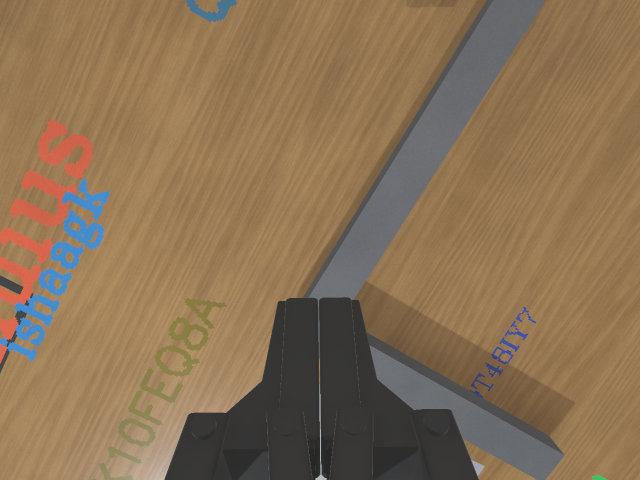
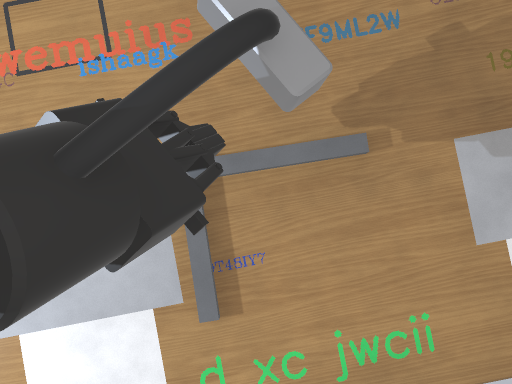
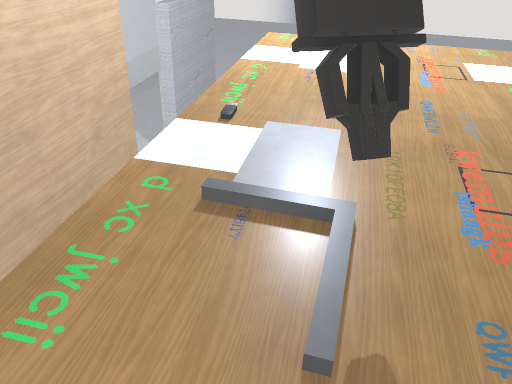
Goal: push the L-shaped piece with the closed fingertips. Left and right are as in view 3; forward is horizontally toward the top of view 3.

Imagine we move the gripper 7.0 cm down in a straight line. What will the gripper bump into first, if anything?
The L-shaped piece
